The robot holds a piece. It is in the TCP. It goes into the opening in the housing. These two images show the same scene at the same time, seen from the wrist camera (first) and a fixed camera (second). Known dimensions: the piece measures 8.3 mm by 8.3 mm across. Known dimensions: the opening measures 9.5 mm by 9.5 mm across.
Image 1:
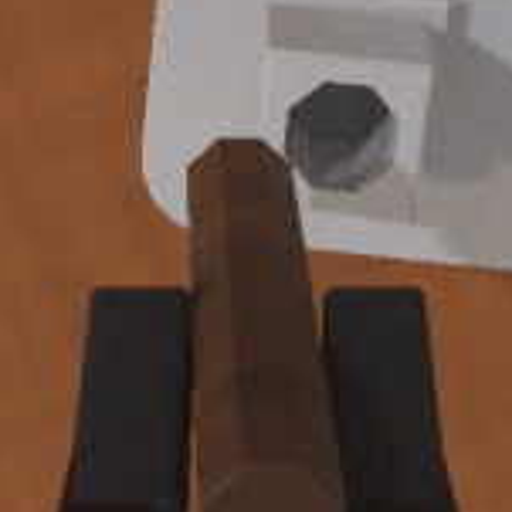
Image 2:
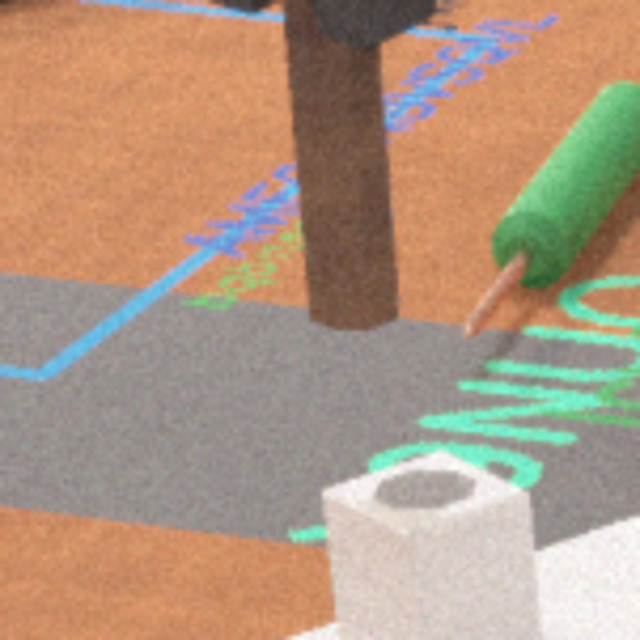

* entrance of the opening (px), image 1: (341, 137)
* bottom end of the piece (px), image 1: (239, 186)
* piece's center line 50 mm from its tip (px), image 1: (264, 442)
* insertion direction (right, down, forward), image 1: [0.00, -0.30, 0.95]
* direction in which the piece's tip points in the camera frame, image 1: [-0.04, -0.30, 0.95]
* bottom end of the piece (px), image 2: (355, 313)
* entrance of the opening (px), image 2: (425, 489)
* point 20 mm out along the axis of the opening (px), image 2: (405, 289)
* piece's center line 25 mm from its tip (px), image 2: (334, 57)
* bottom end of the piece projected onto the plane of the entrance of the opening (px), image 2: (371, 464)
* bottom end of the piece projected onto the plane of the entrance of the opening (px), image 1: (240, 129)
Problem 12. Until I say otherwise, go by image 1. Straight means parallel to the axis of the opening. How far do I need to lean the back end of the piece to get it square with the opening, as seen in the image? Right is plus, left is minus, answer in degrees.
-2°
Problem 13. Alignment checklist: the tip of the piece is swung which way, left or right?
left
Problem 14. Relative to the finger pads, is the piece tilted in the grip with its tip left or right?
left
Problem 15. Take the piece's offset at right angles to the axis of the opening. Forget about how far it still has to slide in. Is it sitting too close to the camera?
Yes
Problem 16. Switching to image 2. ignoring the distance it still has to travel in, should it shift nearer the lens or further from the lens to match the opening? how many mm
nearer the lens, 7.0 mm
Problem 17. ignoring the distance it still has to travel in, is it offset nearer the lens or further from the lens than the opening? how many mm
further from the lens, 7.0 mm
